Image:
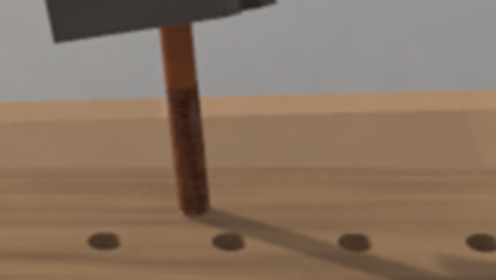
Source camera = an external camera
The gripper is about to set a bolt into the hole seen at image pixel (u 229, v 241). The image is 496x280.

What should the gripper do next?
Tilt the bolt's upper end 6° right, pivoting on its tip. Shift the bolt 4.2 mm right and 6.6 mm closer to the camera. Then guide it straight in.
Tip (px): [194, 209]
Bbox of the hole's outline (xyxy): [211, 232, 247, 251]
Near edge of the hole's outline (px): [229, 251]
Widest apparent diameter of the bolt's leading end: 33 px
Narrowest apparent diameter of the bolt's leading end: 16 px
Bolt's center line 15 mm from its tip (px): [182, 98]
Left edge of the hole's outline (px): [211, 241]
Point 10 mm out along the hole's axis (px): [232, 167]
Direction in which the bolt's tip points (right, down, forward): [0.15, 0.89, 0.43]
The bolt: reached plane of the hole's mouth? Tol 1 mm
Yes
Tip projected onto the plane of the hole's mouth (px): [194, 211]
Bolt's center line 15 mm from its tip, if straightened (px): [197, 99]
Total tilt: 6°
